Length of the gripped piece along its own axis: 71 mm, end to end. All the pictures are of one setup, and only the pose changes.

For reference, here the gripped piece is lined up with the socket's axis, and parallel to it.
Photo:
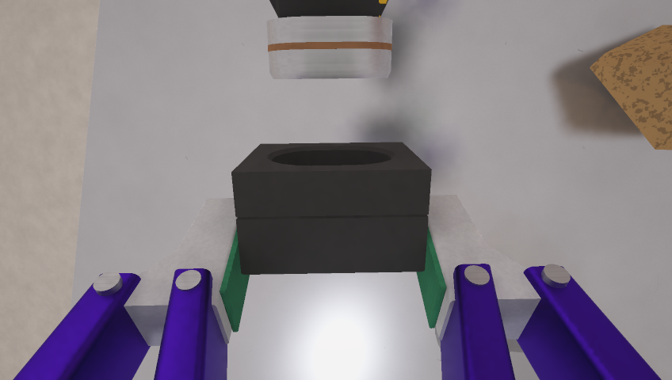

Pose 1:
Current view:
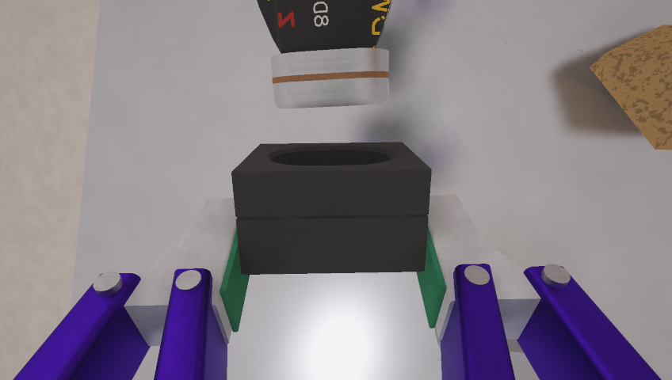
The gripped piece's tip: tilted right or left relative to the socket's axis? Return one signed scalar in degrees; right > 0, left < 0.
2

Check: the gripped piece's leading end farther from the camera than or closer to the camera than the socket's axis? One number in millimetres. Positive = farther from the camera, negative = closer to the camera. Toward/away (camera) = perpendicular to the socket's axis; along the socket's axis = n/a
3.5

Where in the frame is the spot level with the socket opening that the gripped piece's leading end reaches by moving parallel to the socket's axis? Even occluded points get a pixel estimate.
[332, 151]

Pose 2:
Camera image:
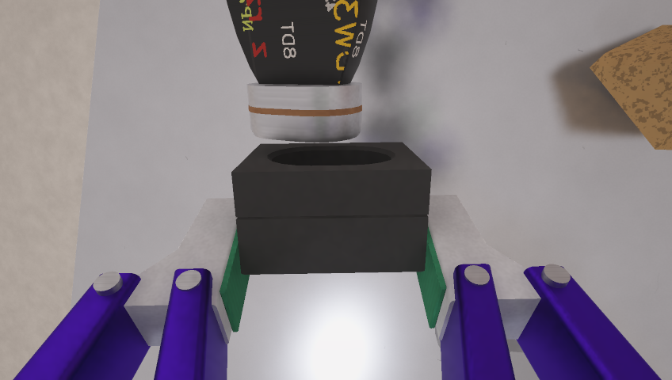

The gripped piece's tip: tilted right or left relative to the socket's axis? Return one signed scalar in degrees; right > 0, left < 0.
0

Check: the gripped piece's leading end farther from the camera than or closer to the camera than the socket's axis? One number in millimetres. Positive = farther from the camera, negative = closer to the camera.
1.9

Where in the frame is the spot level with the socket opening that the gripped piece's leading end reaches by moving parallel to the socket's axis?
[306, 153]

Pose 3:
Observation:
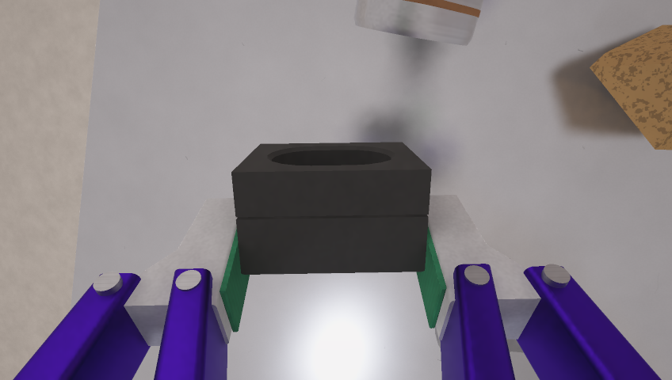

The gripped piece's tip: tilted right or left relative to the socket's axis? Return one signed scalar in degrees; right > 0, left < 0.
-11

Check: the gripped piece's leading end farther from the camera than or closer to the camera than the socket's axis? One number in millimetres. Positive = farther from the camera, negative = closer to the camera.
-1.1

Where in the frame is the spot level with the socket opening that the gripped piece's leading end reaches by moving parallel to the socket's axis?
[406, 155]

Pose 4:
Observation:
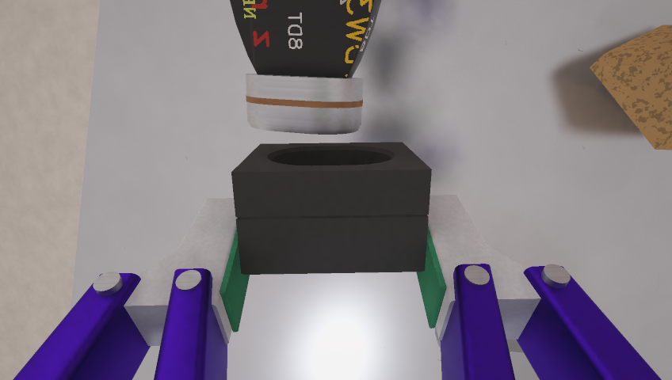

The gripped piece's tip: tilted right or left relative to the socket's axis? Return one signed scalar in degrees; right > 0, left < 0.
-3

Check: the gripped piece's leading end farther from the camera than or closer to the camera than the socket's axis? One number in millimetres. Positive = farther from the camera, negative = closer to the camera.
1.6

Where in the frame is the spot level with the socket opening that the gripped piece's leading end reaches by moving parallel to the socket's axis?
[305, 153]

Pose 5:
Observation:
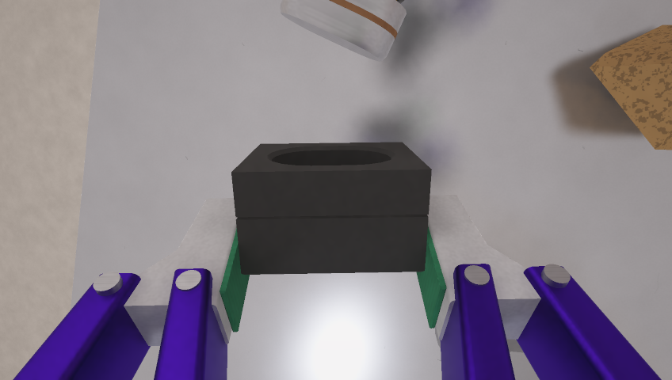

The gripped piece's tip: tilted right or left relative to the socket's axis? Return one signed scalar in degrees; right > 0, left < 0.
-25

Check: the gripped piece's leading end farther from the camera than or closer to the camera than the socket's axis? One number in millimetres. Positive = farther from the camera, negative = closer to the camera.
6.8

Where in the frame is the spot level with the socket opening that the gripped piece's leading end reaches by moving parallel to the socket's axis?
[333, 149]
